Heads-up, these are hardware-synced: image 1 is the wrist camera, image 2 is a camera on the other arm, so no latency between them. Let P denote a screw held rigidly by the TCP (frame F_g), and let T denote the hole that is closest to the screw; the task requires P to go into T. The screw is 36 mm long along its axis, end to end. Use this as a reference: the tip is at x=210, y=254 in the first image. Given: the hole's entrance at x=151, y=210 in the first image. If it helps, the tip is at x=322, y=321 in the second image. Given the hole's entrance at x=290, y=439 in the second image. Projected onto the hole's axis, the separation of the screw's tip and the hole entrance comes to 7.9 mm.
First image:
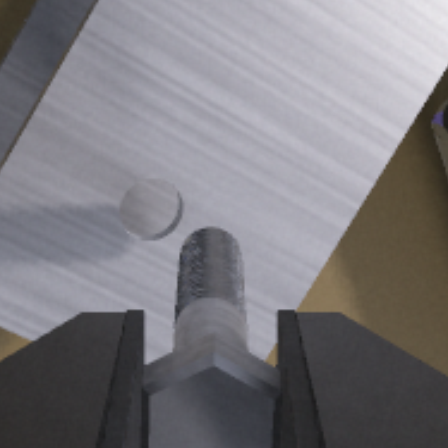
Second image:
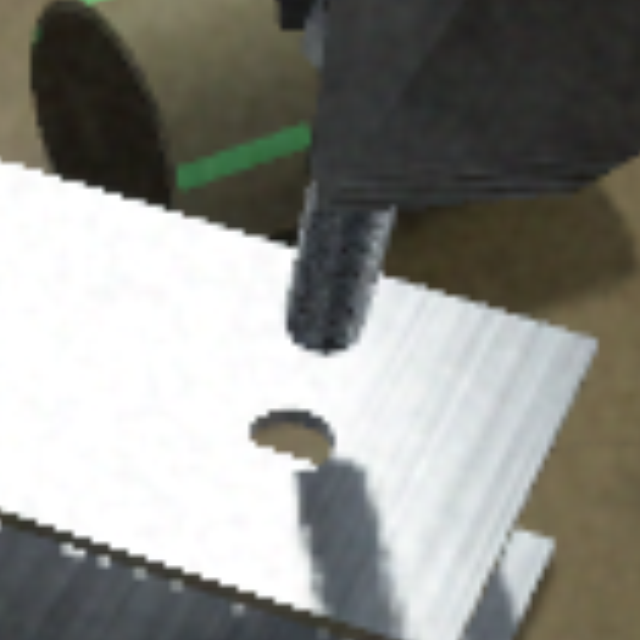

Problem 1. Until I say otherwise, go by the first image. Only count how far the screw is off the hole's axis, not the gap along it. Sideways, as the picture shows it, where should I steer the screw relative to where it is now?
Further left
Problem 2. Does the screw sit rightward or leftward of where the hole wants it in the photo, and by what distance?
Rightward, 3.6 mm
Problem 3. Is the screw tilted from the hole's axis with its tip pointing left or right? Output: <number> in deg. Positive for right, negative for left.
+18
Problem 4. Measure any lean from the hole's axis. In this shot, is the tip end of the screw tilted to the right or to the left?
It's tilted to the right.
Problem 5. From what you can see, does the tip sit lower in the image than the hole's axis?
Yes
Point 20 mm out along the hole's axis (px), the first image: x=213, y=278
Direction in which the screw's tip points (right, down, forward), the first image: [0.00, -0.31, 0.95]
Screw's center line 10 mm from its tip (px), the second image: x=341, y=245
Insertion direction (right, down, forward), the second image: [-0.05, 0.66, 0.75]
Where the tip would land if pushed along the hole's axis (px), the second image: x=313, y=402
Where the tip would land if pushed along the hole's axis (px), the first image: x=186, y=229
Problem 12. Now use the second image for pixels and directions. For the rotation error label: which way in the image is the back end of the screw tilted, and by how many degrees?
Right, 4°
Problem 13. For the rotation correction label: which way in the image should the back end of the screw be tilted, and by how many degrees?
Left, 4°
